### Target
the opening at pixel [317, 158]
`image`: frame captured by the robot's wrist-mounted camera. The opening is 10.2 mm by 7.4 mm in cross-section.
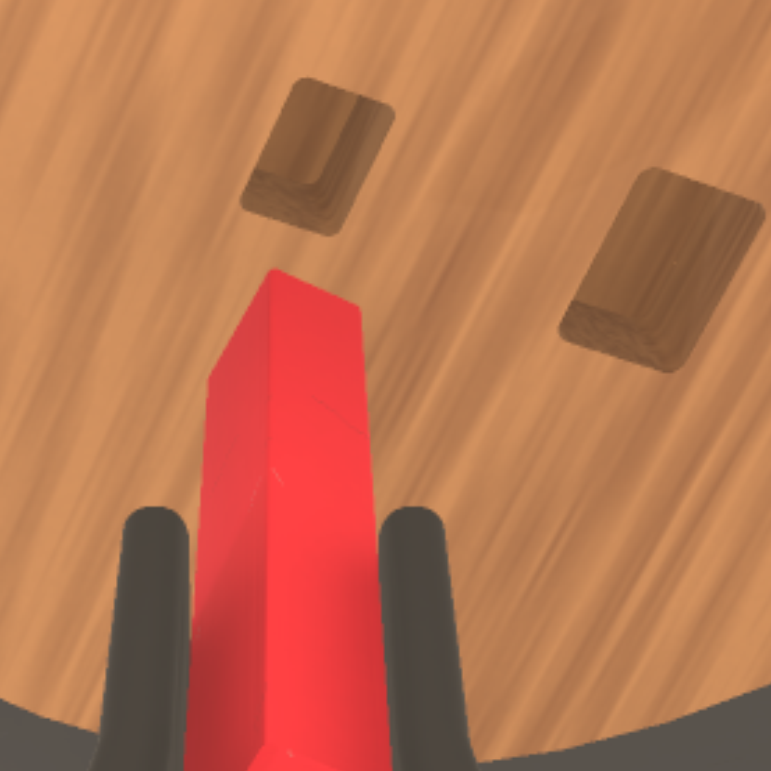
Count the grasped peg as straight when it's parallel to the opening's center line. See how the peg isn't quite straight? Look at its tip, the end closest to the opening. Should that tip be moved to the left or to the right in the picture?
Left

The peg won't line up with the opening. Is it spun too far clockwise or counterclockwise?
It's spun 2.9° too far clockwise.

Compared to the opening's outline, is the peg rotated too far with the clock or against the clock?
with

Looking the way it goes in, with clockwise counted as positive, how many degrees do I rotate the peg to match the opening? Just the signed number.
-2.9

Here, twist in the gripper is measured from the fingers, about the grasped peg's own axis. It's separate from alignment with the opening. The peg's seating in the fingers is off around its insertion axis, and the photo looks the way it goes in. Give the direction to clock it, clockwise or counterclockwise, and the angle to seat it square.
counterclockwise, 26.9°

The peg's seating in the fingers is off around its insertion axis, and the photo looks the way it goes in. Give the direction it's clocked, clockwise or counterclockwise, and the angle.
clockwise, 26.9°

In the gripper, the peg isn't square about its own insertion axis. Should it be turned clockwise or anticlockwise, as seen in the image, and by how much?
anticlockwise, 26.9°

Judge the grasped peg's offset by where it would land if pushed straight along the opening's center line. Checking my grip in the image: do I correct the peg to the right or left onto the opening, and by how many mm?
Right, 6.2 mm

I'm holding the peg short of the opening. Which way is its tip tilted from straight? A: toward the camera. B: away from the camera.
B

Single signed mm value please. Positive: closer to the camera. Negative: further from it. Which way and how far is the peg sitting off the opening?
-7.0
